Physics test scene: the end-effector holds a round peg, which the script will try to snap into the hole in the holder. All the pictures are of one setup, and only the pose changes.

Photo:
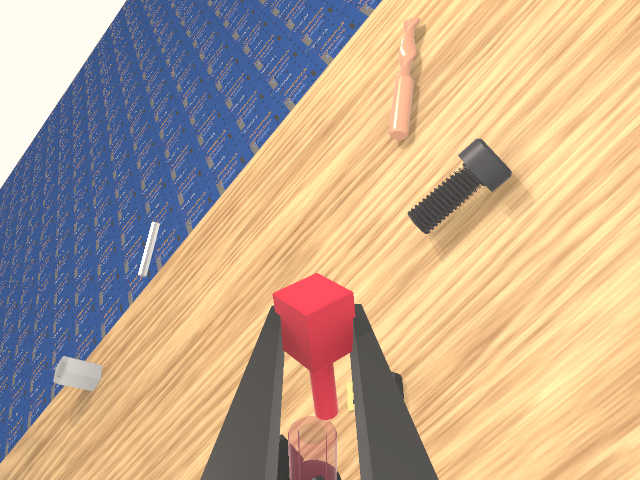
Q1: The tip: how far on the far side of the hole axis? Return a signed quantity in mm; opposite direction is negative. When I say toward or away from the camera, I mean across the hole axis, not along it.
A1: 0.0
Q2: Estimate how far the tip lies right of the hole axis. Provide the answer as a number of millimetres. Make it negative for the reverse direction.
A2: 4.1
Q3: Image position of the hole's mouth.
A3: [312, 433]
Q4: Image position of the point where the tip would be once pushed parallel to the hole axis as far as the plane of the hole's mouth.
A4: [326, 432]
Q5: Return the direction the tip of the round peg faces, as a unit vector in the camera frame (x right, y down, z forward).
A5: [0.10, 0.90, 0.42]

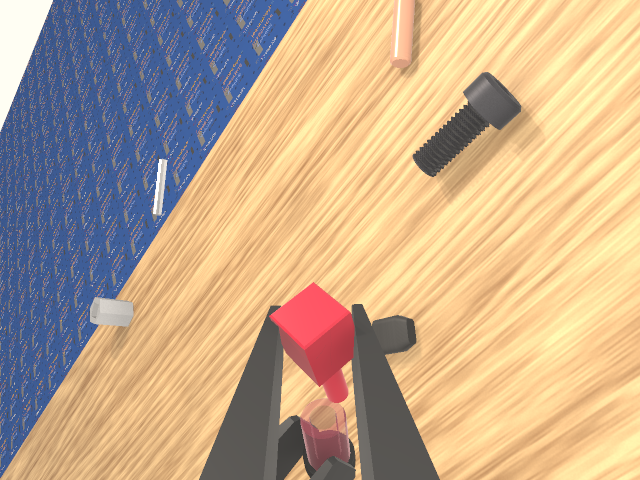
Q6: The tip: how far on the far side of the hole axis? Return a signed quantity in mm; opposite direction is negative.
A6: 0.9
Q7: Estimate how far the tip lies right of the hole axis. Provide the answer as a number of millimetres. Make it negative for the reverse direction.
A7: 5.4
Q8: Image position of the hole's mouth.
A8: [323, 417]
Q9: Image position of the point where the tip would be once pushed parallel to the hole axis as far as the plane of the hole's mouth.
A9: [340, 412]
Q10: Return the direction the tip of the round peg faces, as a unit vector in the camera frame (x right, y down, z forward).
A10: [0.20, 0.70, 0.68]

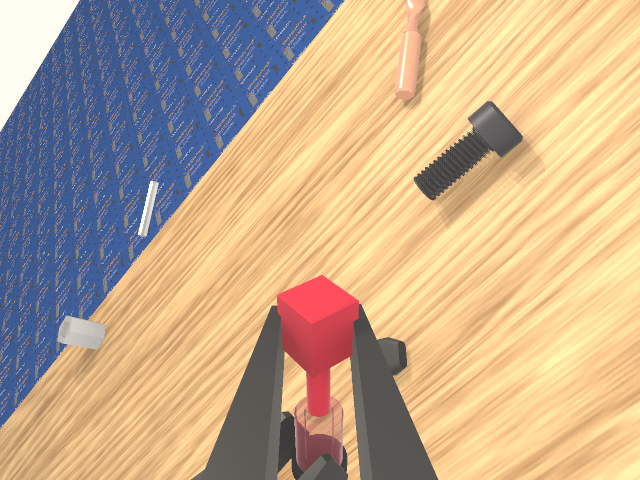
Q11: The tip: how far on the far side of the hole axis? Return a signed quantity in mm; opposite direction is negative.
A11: 0.0
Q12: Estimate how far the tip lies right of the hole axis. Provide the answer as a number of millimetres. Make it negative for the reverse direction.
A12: 0.0
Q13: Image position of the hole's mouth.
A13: [318, 411]
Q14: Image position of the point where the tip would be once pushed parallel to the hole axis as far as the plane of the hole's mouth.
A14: [318, 411]
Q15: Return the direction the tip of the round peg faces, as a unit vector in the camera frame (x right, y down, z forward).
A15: [0.01, 0.87, 0.50]

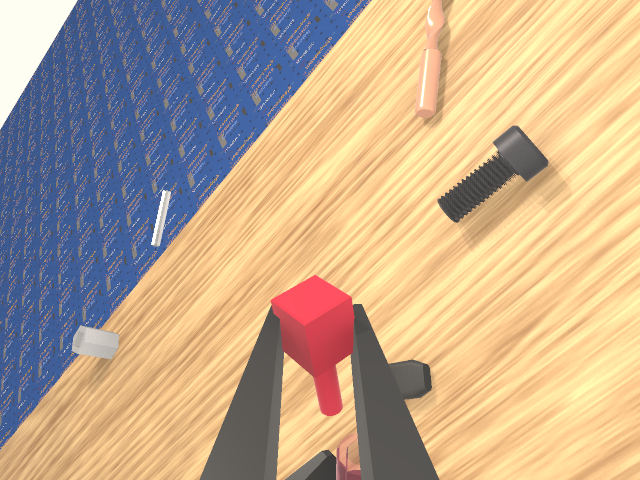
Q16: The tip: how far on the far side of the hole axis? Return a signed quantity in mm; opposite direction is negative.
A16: 4.6
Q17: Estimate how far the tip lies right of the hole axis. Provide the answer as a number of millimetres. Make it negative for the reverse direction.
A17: -8.6
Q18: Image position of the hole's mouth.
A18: [360, 452]
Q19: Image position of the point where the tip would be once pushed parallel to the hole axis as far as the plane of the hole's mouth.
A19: [331, 437]
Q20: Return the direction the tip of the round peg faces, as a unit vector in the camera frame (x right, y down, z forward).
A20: [0.14, 0.86, 0.50]

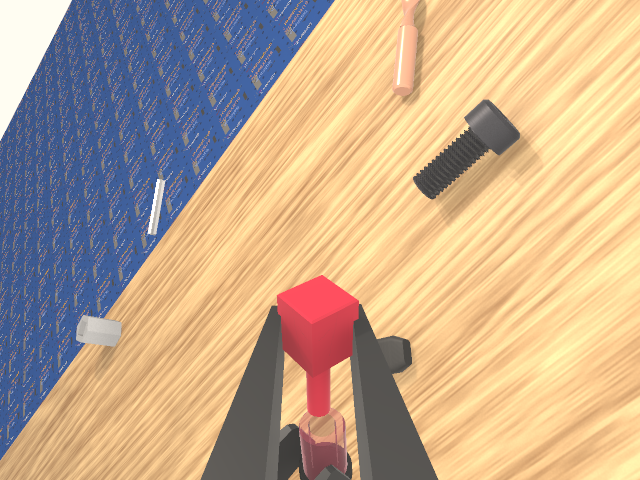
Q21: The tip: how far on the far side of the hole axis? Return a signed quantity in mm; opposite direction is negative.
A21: -2.5
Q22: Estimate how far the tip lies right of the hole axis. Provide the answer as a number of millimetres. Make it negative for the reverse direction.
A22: -0.6
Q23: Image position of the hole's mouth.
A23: [322, 424]
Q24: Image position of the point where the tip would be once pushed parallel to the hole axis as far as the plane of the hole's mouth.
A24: [320, 432]
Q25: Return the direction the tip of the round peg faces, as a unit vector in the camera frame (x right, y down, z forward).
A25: [0.01, 0.87, 0.50]

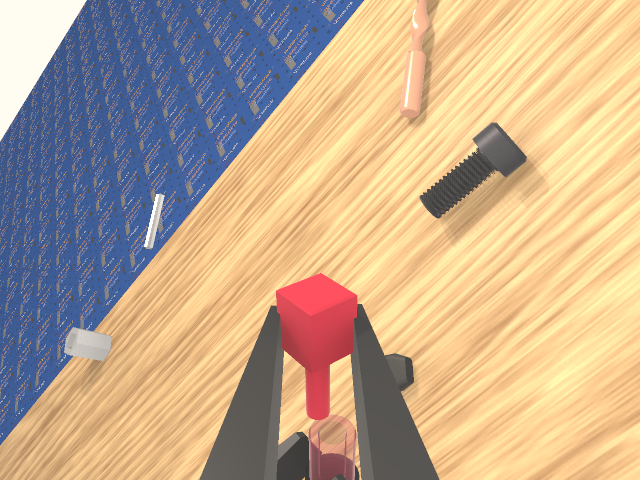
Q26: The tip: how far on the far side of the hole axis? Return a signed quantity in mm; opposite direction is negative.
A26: -2.0
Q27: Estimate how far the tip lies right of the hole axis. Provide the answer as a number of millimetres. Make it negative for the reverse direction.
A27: -4.1
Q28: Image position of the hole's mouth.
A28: [332, 432]
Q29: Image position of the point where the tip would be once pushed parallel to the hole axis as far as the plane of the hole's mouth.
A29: [318, 438]
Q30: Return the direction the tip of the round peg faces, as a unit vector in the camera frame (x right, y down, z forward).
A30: [0.01, 0.90, 0.43]
